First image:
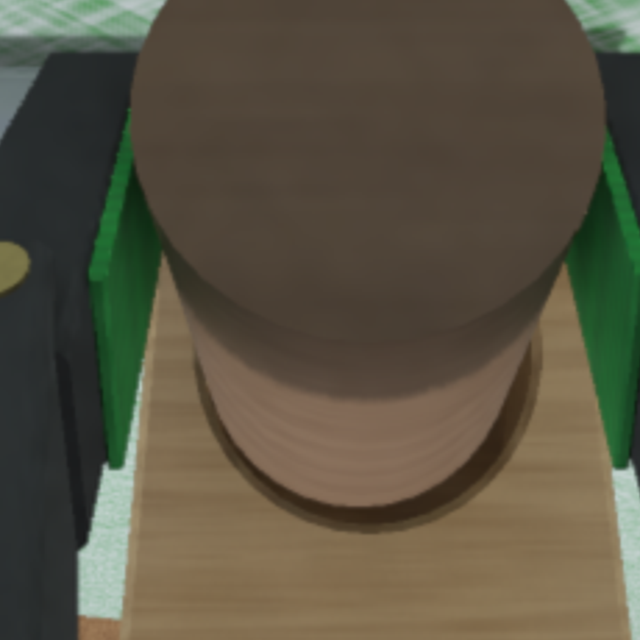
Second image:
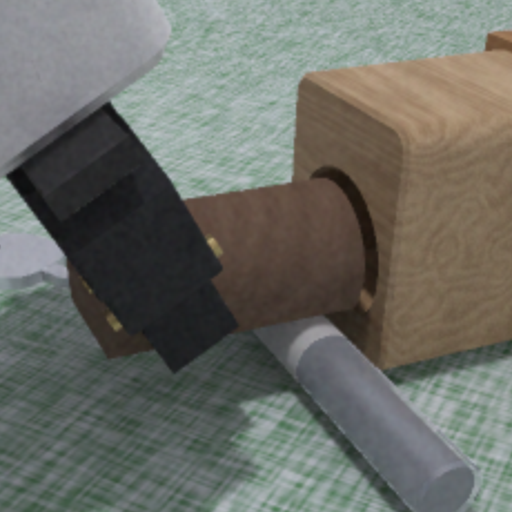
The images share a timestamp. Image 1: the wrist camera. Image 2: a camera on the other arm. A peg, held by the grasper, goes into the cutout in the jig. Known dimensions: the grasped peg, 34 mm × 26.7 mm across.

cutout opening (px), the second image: (335, 245)
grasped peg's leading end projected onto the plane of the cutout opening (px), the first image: (357, 340)
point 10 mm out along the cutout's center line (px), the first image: (369, 309)
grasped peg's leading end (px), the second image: (328, 247)
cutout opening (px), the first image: (367, 335)
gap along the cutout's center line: 0.0028 m
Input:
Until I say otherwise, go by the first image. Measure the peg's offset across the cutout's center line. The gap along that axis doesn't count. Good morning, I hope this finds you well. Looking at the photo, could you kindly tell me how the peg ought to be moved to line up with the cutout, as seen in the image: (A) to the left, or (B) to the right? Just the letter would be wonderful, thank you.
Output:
B
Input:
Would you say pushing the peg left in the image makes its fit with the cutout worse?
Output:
Yes
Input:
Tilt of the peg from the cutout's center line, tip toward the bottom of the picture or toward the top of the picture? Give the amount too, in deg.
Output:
0°
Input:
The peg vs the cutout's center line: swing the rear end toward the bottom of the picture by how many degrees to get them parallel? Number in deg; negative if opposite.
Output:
0
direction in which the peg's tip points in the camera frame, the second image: [0.92, -0.19, 0.33]
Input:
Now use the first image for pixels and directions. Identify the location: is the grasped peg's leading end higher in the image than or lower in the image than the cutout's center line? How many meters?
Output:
lower, 0.0005 m
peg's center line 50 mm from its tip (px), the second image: (134, 283)
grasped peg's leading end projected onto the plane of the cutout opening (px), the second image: (338, 245)
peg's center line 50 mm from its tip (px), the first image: (364, 155)
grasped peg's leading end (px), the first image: (357, 333)
